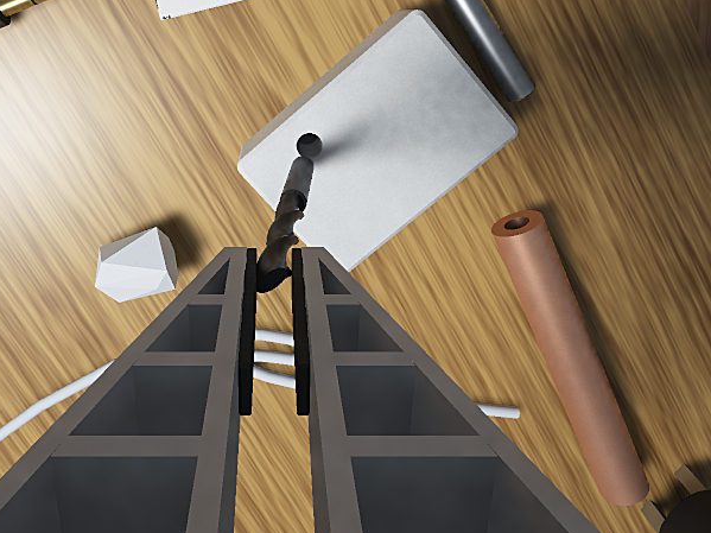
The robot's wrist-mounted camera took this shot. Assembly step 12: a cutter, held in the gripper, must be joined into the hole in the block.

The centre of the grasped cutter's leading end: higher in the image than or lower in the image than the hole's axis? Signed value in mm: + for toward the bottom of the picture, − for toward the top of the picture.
5.5
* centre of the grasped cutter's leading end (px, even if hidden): [302, 166]
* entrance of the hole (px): [309, 145]
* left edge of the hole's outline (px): [296, 145]
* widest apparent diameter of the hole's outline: 26 px
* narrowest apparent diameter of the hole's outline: 25 px
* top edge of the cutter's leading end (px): [303, 157]
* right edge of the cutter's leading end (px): [311, 166]
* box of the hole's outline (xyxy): [296, 133, 322, 158]
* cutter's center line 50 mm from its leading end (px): [290, 211]
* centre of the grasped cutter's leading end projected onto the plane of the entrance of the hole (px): [302, 161]
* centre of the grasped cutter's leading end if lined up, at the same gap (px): [310, 150]
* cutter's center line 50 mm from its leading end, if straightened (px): [311, 213]
